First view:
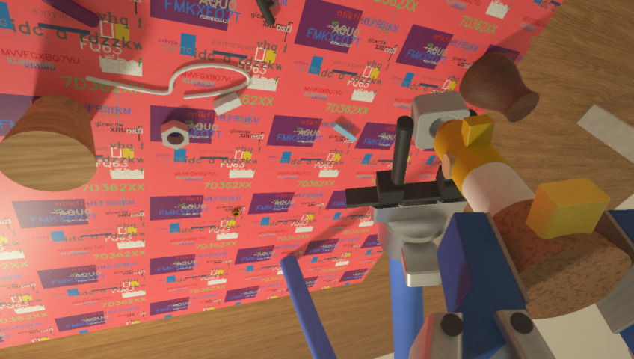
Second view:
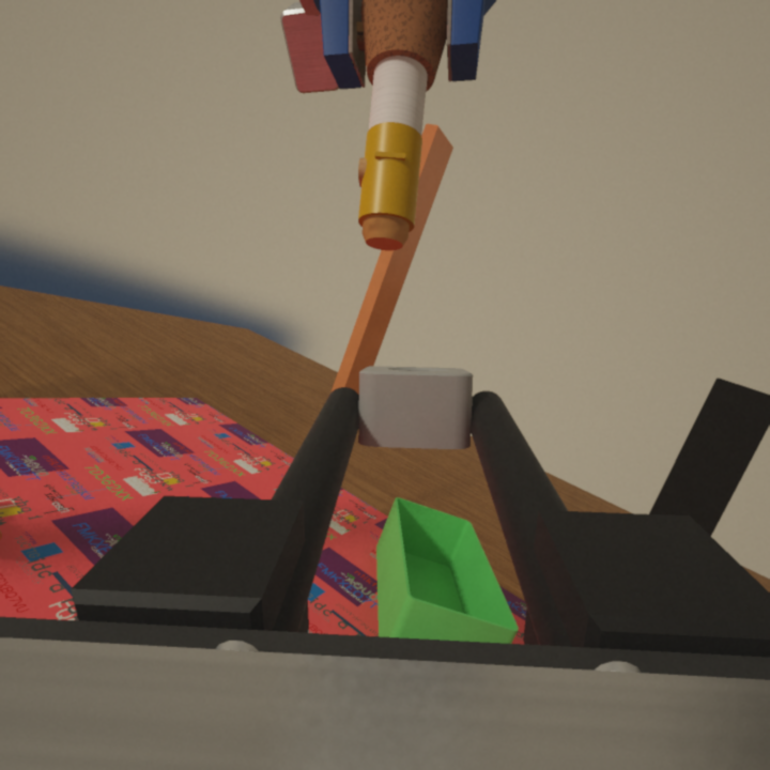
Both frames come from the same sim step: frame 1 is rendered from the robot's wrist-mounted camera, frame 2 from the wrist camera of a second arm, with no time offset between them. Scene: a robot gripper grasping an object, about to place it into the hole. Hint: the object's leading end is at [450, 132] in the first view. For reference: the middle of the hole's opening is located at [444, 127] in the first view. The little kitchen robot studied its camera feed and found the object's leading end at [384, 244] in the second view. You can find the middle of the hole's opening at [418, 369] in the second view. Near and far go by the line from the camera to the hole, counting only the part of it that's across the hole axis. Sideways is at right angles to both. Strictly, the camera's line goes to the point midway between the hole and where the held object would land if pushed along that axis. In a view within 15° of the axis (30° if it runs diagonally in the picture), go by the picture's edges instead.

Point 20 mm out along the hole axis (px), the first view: [453, 148]
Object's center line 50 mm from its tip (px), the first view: [501, 201]
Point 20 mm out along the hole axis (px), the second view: [420, 301]
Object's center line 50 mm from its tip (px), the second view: [397, 109]
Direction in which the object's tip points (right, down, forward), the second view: [-0.10, 0.99, -0.04]
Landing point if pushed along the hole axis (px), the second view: [381, 363]
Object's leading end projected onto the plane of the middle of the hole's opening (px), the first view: [428, 84]
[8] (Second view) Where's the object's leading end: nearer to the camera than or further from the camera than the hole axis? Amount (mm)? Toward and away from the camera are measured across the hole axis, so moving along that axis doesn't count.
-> Further, 32.6 mm
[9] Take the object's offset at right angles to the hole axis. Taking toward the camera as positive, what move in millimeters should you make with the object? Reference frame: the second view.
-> 32.6 mm
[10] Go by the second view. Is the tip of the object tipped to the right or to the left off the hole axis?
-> Left
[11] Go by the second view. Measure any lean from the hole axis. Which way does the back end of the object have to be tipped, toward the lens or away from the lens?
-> Toward the lens
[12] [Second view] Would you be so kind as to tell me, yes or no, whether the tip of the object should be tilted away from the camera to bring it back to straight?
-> Yes
